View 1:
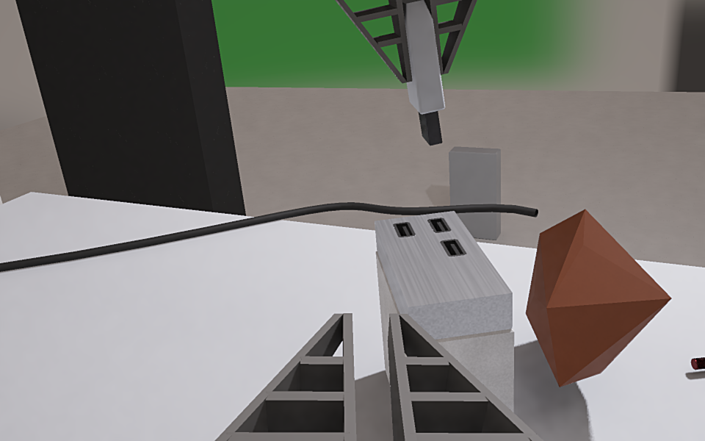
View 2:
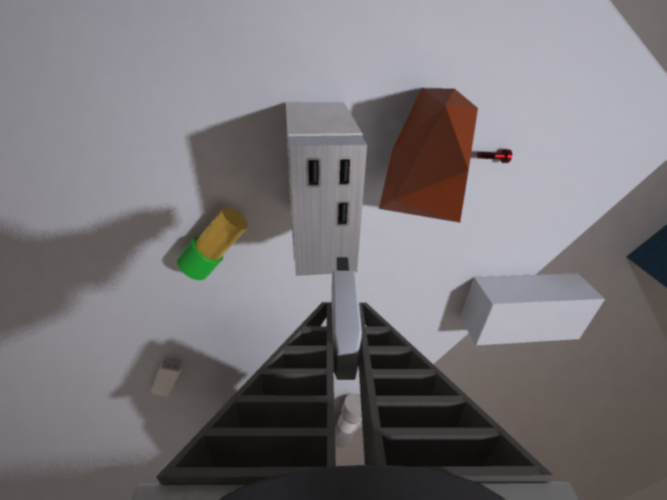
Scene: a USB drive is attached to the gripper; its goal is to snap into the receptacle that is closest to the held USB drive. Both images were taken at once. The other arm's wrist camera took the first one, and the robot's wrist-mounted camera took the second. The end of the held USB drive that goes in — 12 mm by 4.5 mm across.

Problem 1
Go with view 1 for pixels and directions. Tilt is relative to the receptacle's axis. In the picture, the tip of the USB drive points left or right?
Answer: right
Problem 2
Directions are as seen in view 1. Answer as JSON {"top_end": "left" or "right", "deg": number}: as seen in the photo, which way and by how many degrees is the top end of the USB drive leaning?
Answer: {"top_end": "left", "deg": 6}
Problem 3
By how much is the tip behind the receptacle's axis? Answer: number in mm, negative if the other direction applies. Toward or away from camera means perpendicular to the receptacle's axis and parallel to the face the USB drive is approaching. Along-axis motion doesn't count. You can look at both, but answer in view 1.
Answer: -2
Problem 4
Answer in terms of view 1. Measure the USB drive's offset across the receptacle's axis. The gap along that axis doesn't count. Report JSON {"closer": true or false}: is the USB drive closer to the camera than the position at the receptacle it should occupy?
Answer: {"closer": true}
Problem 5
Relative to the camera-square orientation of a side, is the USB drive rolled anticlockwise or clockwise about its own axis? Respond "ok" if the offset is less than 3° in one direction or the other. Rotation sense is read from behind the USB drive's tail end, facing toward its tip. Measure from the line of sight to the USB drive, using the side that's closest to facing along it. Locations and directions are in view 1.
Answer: anticlockwise
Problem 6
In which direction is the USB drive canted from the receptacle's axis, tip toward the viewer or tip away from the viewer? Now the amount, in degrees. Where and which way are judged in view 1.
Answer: 2° away
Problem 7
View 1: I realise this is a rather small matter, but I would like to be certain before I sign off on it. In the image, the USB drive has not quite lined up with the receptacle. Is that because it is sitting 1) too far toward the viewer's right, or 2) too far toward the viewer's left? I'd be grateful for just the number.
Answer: 2
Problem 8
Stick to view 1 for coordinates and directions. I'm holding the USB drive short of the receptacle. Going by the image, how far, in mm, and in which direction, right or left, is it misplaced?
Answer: 6 mm, left
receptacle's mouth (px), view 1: [453, 247]
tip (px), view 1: [432, 139]
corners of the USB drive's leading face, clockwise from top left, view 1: [422, 136], [434, 133], [442, 143], [429, 146]
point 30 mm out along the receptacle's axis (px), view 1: [450, 170]
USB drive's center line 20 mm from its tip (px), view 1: [423, 82]
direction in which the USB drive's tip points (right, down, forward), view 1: [0.19, 0.90, 0.40]
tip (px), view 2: [341, 268]
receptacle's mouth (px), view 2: [342, 213]
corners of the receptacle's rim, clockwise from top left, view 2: [338, 202], [348, 202], [346, 224], [337, 224]
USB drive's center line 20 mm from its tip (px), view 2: [343, 304]
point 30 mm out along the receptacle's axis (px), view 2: [352, 248]
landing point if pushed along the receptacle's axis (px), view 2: [329, 215]
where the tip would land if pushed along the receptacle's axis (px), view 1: [436, 251]
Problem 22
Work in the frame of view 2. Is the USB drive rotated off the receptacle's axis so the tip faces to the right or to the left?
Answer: right
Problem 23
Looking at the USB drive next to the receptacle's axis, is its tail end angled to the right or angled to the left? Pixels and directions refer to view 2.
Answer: left
